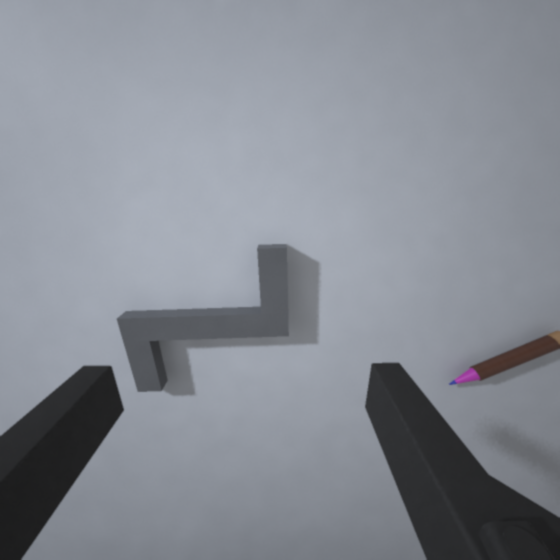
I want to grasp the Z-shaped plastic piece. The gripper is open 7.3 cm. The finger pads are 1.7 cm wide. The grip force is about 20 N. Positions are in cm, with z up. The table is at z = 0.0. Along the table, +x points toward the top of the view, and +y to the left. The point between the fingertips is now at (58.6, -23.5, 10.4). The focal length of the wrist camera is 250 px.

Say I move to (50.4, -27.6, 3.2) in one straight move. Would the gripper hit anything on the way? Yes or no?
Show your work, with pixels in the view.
Path of the gripper's tip: (243, 387) to (323, 403)
Height above the table: 10.4 cm to 3.2 cm
Nothing is in the way.
Answer: No

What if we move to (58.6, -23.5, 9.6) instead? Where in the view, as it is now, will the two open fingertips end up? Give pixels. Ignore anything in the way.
(133, 369) and (359, 367)

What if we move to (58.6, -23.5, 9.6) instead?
(133, 369) and (359, 367)

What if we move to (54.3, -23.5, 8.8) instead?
(165, 443) and (341, 441)
